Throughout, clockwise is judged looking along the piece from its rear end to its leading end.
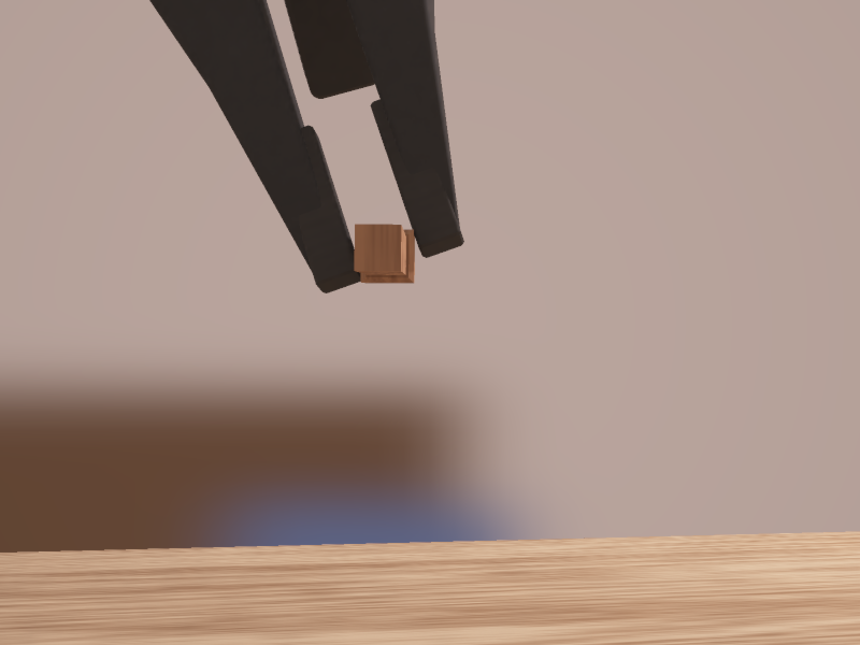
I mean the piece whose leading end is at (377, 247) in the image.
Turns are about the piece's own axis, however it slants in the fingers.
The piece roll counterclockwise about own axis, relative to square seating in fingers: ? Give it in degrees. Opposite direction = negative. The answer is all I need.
20
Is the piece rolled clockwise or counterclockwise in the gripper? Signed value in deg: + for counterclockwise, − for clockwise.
20
